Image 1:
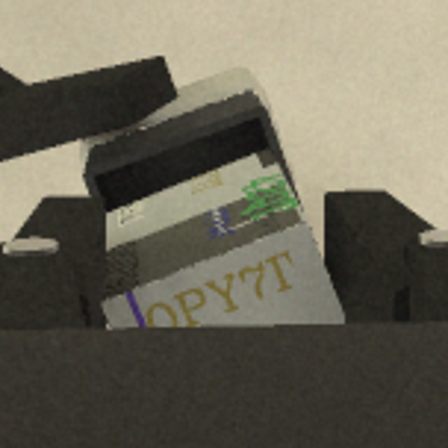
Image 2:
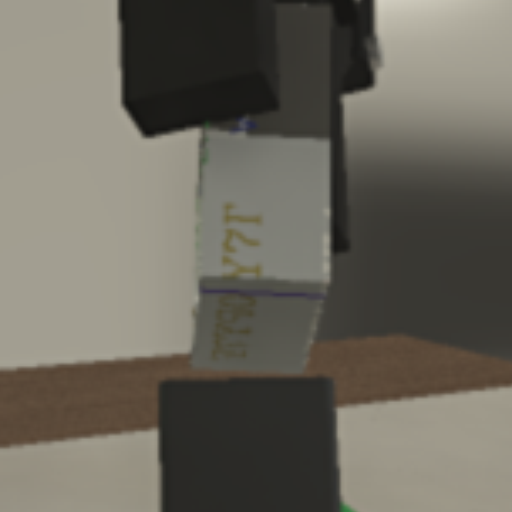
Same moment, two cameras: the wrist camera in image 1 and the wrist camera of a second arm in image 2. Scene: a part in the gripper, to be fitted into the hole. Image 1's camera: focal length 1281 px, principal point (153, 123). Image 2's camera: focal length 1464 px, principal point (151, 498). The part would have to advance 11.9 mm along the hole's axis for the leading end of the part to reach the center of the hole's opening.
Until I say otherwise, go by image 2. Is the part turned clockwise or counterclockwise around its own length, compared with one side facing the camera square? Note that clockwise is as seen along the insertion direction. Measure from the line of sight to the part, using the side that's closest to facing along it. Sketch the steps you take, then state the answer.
Across its leading end, its midline runs from (194, 325) to (315, 331)
Square to the camera, that would run from (194, 327) to (315, 329)
So it's rolled about 4° counterclockwise
Final answer: Counterclockwise

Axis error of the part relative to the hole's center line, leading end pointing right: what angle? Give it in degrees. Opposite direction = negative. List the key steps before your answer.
Leading end at (255, 328)
20 mm back along its center line: (259, 167)
If it were straight, that would be at (248, 167)
The difference has a component of 10.4 px right
At about 8.94 px/mm, that's 10.4 / 8.94 = 1.2 mm
Its tail end leans asin(1.2 / 20) = 3° that way, so its leading end points left
Final answer: -3

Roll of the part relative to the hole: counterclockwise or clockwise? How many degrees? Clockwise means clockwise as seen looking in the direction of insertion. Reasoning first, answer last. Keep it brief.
Across its leading end, its midline runs from (194, 325) to (315, 331)
Matched to the hole, that would run from (194, 326) to (315, 330)
So it's rolled about 2° counterclockwise
Final answer: 2° counterclockwise

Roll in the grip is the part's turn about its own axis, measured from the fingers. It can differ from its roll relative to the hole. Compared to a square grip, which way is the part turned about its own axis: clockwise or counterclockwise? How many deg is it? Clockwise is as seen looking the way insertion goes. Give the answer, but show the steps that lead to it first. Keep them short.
Across its leading end, its midline runs from (194, 325) to (315, 331)
Square in the fingers, that would run from (197, 335) to (314, 321)
So it's rolled about 21° counterclockwise
Final answer: 21° counterclockwise
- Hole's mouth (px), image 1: (193, 195)
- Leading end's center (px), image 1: (205, 227)
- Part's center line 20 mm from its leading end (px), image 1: (216, 276)
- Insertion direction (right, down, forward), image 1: [-0.01, -0.14, 0.99]
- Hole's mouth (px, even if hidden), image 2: (241, 430)
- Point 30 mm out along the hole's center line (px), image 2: (232, 181)
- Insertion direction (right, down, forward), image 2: [0.01, 0.94, -0.33]
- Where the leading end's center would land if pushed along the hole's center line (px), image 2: (259, 431)
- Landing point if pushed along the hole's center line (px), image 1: (201, 207)

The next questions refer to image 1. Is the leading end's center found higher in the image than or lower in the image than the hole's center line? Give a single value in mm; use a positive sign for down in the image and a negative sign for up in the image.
1.7

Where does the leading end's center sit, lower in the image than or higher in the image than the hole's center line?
Lower
